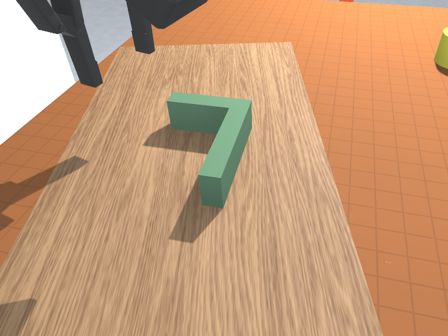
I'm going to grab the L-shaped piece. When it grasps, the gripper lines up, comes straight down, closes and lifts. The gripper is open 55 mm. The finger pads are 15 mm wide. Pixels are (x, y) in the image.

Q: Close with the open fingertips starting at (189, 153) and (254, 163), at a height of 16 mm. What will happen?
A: It's held firmly, and lifts cleanly.
